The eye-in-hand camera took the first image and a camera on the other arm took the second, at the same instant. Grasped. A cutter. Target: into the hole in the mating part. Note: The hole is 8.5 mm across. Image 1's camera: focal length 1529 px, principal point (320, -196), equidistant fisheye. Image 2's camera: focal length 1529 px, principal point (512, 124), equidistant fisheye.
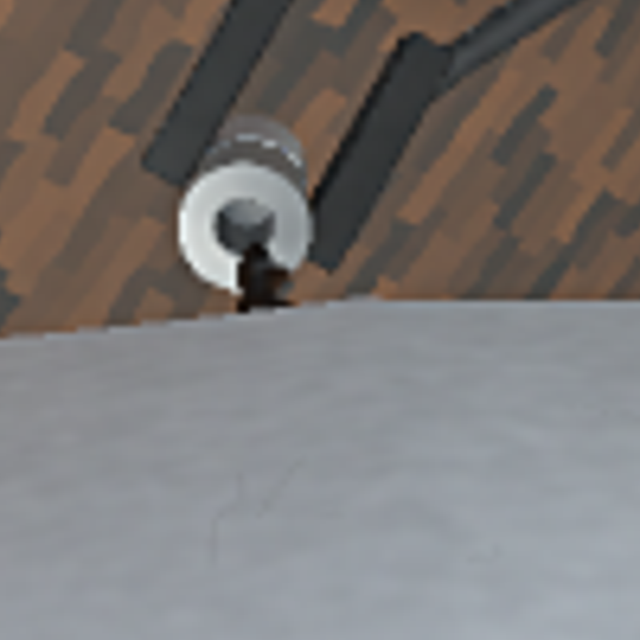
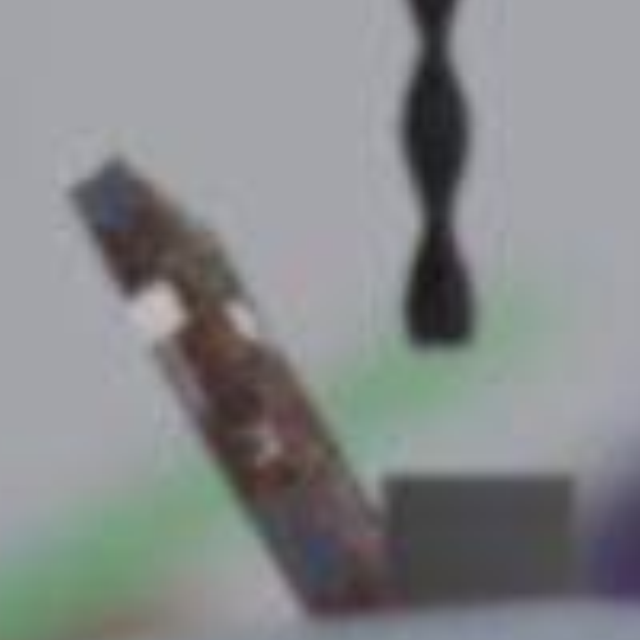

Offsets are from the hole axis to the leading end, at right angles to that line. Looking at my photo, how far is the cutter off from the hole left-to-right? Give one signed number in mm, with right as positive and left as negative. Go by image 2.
-4 mm
